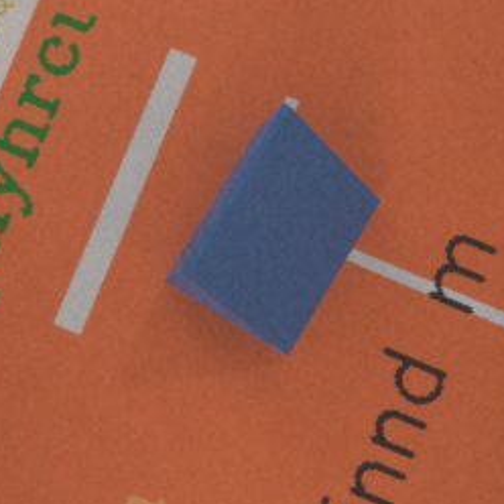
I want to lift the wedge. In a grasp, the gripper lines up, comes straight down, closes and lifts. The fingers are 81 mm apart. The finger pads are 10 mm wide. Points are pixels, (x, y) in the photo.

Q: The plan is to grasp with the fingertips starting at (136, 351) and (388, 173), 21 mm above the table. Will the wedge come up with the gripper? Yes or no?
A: No
